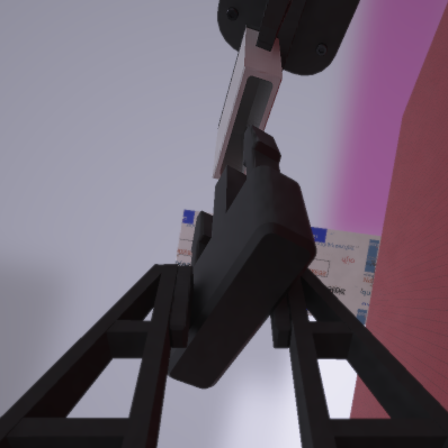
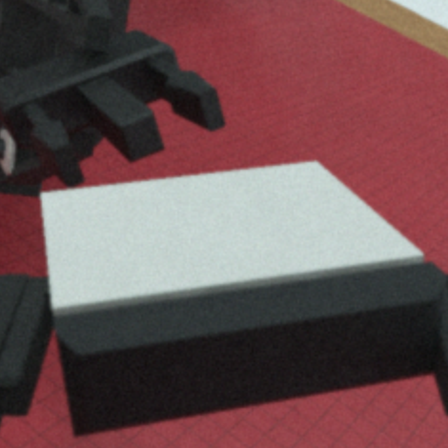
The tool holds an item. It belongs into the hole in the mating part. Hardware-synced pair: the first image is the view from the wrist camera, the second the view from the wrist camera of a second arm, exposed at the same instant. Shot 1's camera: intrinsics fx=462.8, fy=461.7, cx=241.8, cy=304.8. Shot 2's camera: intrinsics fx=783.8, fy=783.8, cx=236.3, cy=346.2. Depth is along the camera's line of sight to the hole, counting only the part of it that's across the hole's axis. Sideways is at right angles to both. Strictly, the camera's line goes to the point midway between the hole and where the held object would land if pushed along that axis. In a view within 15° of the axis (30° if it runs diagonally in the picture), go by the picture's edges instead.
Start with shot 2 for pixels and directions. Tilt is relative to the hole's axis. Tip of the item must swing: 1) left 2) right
1

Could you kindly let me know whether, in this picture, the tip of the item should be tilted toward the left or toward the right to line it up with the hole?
The tip should be tilted toward the left.

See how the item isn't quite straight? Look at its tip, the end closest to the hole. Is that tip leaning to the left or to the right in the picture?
Right

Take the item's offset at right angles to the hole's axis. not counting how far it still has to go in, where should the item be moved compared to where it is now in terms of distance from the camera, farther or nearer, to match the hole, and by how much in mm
farther, 3 mm
